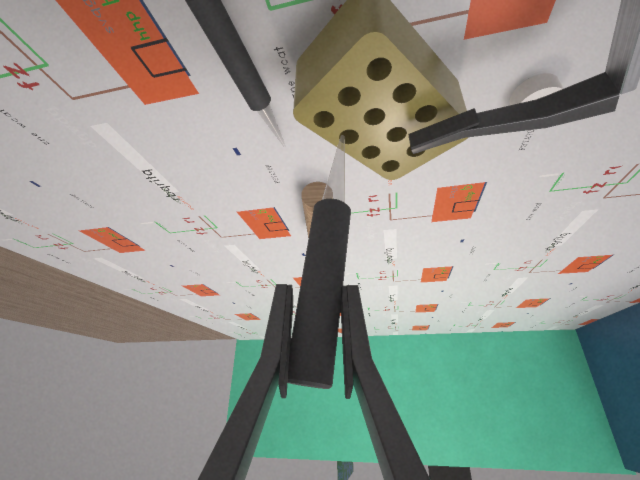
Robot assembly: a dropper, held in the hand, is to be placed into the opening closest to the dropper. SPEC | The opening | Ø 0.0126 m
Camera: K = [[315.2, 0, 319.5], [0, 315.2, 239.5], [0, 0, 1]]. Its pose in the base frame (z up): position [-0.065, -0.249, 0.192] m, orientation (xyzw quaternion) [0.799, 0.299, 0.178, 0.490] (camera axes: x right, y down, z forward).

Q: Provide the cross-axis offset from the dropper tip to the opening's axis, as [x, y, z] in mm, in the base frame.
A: [4.1, 2.1, 0.0]
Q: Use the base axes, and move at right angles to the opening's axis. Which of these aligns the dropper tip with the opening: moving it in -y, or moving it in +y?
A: +y
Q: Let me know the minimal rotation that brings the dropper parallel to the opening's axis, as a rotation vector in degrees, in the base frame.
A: [-5, 6, 0]
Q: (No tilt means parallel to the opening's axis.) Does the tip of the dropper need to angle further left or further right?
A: Further left
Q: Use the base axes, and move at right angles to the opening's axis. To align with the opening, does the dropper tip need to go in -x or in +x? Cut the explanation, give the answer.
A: +x
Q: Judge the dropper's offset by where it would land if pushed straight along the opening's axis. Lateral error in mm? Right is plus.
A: -4.3 mm
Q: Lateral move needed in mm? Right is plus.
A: 4.3 mm
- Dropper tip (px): [342, 136]
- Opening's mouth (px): [349, 96]
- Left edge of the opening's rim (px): [337, 97]
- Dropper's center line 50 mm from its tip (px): [330, 222]
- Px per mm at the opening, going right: 1.8
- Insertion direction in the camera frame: [0.01, -0.89, 0.46]
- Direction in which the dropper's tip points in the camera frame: [0.13, -0.88, 0.45]
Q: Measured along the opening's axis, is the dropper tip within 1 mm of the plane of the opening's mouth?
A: No
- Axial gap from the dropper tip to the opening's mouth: 30.7 mm
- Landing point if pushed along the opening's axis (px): [341, 94]
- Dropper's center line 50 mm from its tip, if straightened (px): [345, 224]
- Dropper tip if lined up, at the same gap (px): [351, 138]
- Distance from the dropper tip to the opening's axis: 4.6 mm
